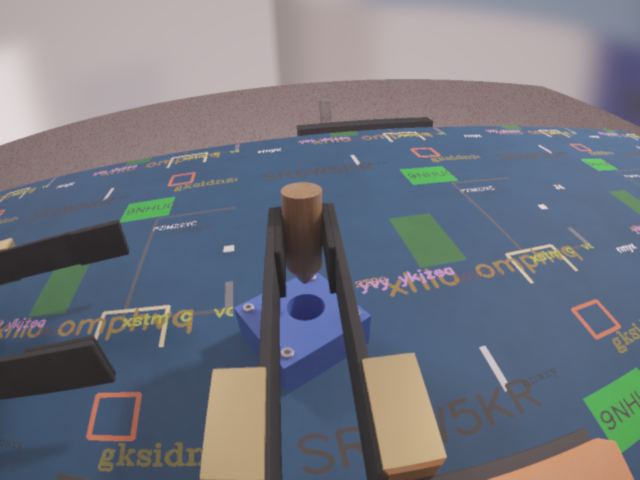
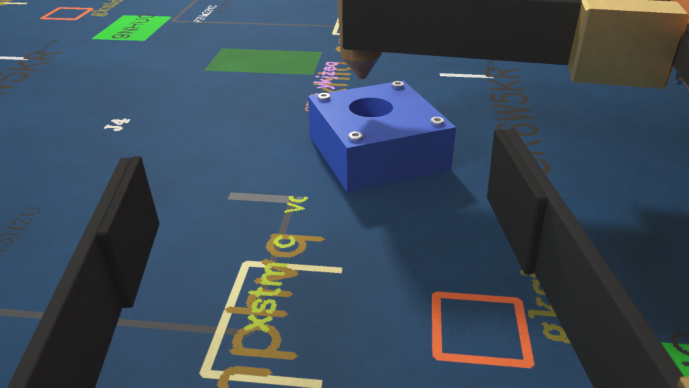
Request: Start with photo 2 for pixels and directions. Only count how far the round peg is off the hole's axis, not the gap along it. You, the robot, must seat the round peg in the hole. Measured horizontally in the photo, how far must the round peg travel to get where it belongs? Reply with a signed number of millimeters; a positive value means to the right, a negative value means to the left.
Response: +3.9 mm

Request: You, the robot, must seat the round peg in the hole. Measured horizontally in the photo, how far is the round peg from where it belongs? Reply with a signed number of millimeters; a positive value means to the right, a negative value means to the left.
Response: -3.9 mm

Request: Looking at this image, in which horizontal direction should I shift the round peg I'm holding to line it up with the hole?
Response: To the right.

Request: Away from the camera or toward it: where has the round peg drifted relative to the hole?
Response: Away from it

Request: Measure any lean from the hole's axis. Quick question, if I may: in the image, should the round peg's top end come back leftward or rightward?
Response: It should come back 3° rightward.
